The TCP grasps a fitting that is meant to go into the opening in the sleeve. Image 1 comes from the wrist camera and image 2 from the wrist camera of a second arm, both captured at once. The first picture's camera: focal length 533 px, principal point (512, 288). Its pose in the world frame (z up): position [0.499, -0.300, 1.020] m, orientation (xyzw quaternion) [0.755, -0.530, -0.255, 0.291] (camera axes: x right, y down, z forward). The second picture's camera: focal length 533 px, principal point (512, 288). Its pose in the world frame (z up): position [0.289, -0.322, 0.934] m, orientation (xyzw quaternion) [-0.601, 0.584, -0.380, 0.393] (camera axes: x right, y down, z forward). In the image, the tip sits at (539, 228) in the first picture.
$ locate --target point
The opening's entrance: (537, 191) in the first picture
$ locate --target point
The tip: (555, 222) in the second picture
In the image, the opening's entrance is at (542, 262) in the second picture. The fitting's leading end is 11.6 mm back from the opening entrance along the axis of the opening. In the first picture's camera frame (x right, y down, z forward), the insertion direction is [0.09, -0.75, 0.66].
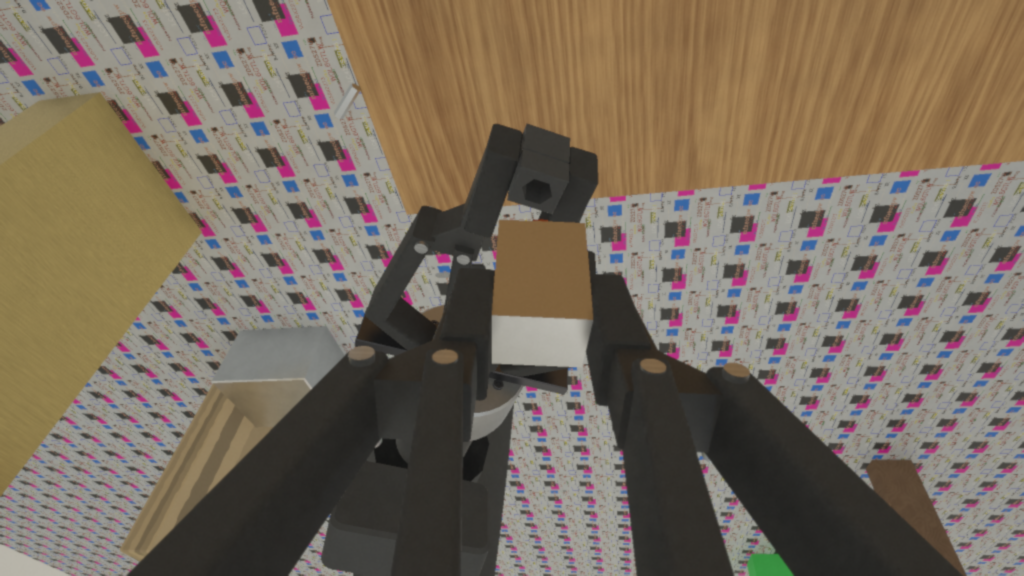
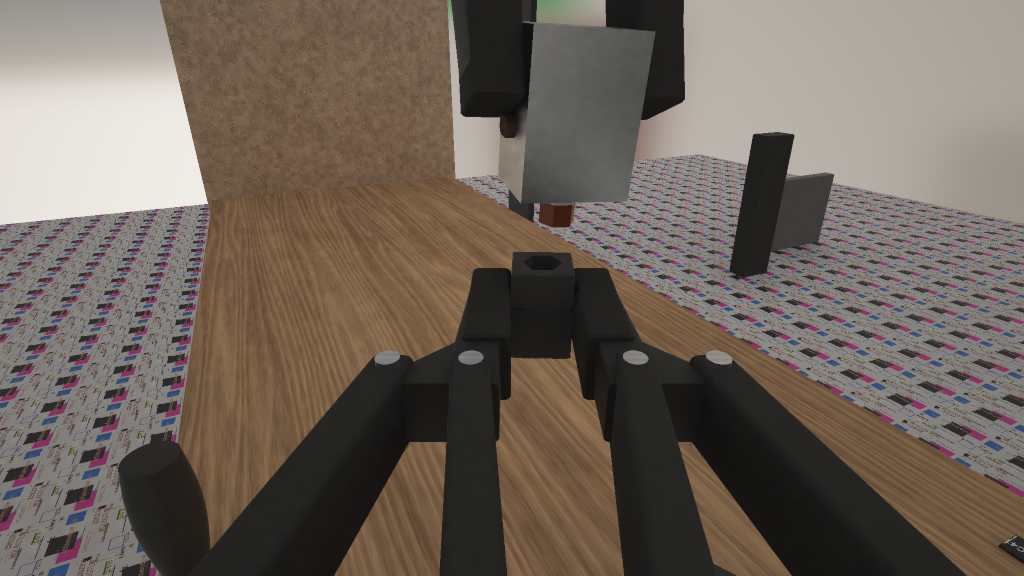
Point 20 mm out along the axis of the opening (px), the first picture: (532, 237)
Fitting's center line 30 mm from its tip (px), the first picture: (539, 310)
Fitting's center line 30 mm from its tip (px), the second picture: (570, 80)
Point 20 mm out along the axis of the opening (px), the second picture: (544, 181)
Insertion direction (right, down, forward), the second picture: [0.00, 0.89, 0.46]
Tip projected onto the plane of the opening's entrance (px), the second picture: (554, 268)
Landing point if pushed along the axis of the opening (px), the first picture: (541, 202)
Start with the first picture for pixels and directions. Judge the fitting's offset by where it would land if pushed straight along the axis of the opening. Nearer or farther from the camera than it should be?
farther
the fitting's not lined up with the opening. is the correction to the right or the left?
to the left
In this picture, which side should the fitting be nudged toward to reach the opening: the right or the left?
It should be nudged toward the left.
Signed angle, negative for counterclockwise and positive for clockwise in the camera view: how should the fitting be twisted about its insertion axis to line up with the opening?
16°
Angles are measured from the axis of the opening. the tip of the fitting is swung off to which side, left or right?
left
